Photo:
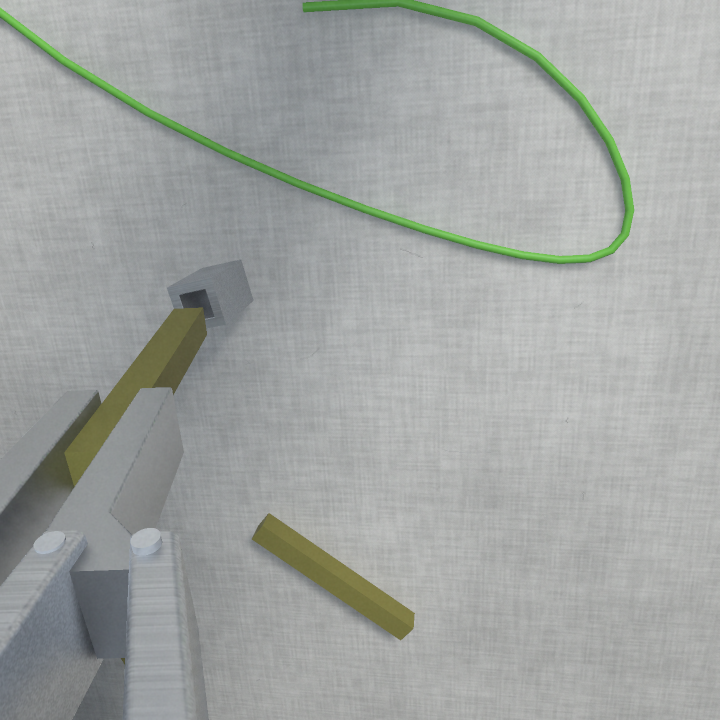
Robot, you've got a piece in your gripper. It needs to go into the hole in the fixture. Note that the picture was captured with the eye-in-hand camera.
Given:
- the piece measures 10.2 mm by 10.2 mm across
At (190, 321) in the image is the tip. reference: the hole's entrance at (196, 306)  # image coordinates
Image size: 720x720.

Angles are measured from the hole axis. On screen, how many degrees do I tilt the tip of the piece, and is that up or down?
4°, down
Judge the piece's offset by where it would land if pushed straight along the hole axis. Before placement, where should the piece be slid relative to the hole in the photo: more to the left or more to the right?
It should be slid more to the left.
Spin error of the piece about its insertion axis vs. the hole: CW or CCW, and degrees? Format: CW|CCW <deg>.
CW 12
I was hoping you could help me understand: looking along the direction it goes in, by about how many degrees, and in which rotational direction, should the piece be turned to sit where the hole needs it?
12° counterclockwise
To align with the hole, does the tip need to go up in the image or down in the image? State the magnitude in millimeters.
up, 3.1 mm
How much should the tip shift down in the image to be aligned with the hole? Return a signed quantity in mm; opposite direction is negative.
-3.1
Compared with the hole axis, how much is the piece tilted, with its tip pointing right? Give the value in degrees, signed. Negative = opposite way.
-9
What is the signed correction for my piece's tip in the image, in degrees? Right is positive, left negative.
9°
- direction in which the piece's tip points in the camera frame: [-0.01, -0.43, 0.90]
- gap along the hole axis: 8.6 mm
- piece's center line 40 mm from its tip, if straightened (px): (135, 362)
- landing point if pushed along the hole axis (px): (200, 314)
